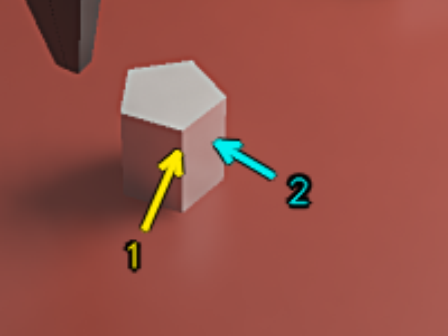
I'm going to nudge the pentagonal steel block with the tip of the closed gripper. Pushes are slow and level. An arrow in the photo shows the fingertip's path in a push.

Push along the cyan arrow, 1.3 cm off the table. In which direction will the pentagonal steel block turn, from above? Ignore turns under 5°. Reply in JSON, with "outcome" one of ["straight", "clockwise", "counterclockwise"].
{"outcome": "counterclockwise"}
